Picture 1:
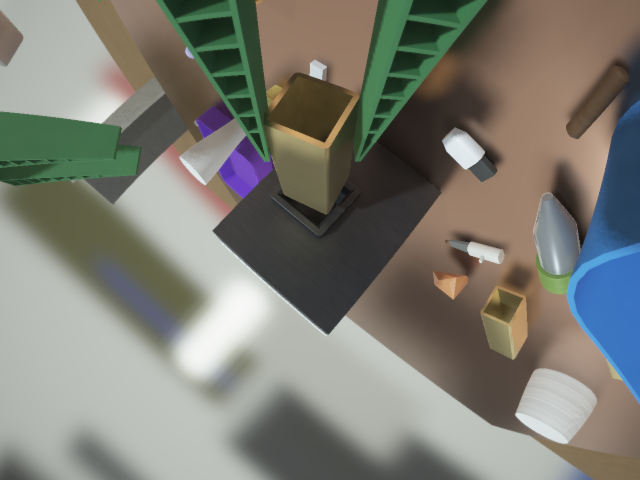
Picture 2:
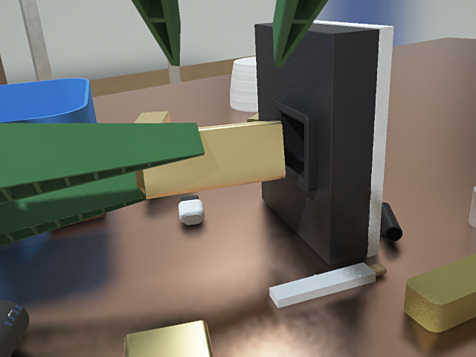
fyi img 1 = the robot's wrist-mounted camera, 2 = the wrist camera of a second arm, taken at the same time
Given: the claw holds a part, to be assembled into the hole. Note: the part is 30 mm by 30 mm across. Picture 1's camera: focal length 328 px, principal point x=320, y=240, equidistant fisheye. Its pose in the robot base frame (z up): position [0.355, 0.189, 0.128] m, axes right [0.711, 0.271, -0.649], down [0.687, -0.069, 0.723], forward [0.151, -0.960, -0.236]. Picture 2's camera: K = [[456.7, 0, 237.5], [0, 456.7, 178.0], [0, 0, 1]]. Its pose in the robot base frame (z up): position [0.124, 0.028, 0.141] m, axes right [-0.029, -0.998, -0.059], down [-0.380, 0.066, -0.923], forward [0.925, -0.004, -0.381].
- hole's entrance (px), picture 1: x=316, y=191
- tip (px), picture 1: x=316, y=183
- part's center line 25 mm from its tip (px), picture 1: x=314, y=163
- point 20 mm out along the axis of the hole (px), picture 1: x=317, y=176
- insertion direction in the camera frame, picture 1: [-0.04, 0.28, 0.96]
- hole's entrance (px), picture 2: x=289, y=145
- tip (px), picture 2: x=271, y=148
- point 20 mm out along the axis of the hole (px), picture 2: x=256, y=151
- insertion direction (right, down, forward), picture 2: [0.94, -0.18, 0.29]
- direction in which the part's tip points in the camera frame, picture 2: [0.93, -0.14, 0.34]
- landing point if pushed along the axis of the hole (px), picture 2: x=289, y=145
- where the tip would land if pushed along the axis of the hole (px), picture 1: x=315, y=191
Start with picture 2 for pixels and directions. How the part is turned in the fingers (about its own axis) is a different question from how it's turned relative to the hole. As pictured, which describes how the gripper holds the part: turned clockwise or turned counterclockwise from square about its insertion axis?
It's held turned clockwise from square.
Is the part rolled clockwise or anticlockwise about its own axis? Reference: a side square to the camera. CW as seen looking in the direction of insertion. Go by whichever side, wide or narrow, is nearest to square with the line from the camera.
clockwise
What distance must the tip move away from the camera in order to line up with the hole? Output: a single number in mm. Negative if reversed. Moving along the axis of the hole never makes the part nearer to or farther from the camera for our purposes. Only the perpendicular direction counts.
0
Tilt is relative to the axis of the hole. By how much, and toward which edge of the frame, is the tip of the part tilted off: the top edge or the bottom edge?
3° toward the bottom edge
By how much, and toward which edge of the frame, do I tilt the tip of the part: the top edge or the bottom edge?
3° toward the top edge
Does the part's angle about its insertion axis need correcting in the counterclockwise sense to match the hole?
No.
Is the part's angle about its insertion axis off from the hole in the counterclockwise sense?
Yes.
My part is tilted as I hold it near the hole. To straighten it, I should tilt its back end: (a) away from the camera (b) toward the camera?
a
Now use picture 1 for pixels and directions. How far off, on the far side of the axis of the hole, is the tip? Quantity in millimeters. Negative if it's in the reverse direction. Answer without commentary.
0
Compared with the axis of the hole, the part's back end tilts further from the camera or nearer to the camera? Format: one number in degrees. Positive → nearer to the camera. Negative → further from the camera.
2
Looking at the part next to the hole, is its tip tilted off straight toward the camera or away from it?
Its tip is tilted off away from the camera.
